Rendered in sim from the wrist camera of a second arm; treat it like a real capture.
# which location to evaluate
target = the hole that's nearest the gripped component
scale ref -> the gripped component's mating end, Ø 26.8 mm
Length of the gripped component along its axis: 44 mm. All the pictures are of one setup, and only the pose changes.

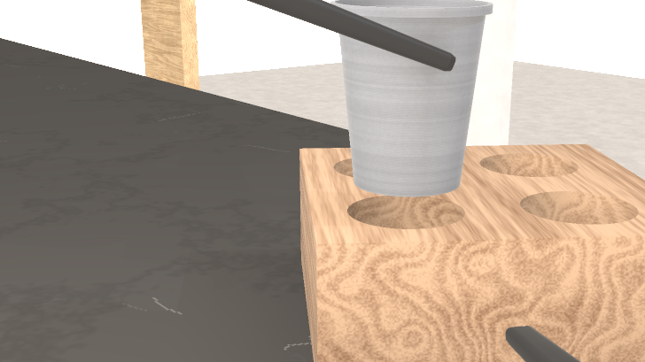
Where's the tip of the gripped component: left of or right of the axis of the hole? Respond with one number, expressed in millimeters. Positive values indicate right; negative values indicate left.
0.0
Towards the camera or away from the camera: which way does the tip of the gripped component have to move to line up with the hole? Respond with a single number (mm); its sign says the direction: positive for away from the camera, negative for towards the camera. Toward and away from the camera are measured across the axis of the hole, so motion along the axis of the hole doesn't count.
0.0
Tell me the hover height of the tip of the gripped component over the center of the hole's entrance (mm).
7.6

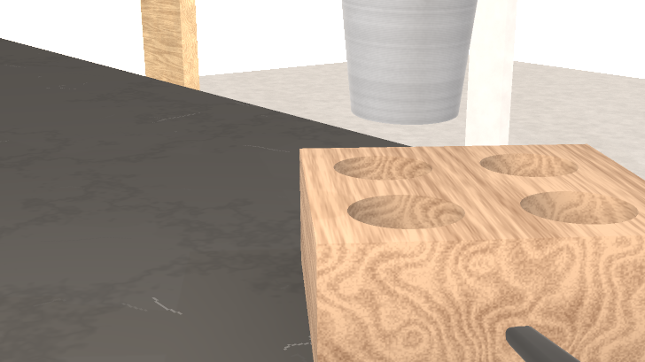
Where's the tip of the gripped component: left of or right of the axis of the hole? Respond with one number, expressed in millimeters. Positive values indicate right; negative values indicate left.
-1.0
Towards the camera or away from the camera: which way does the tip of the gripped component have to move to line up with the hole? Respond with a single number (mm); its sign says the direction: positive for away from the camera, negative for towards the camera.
-2.8
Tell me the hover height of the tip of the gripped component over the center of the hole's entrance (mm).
25.1

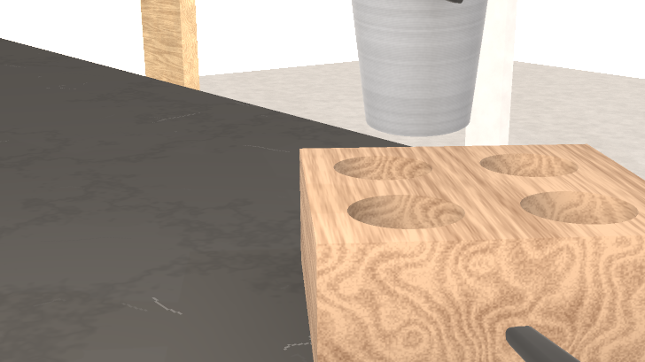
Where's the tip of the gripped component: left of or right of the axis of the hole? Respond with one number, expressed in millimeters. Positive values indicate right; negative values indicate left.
2.3
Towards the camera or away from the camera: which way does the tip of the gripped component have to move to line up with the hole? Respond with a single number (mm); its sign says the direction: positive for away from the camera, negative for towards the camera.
-9.2
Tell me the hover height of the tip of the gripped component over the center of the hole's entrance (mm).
21.9

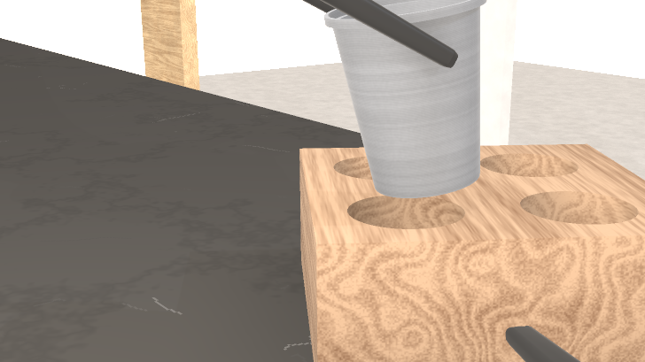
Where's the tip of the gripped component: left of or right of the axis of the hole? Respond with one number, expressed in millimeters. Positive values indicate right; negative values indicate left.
5.1
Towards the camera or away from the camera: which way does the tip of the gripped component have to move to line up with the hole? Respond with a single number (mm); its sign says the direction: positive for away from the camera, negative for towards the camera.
-1.4
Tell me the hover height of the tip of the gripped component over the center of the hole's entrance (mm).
8.1

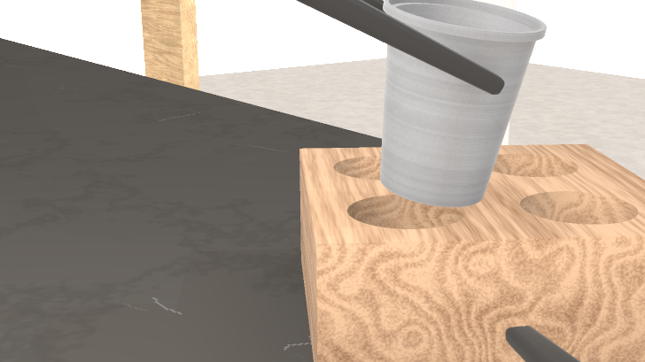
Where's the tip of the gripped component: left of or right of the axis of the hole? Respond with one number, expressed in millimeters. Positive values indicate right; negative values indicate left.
6.4
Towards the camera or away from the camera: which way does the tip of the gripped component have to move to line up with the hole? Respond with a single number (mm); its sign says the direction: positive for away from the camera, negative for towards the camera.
-1.9
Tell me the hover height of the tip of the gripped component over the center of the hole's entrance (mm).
6.4

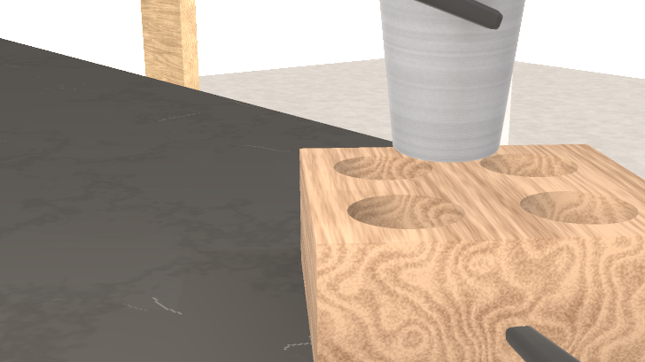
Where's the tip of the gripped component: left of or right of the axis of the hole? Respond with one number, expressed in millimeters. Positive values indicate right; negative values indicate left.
9.4
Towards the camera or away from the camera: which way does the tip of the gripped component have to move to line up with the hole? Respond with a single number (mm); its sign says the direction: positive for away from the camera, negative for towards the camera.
-3.4
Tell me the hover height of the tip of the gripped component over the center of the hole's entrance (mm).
16.9
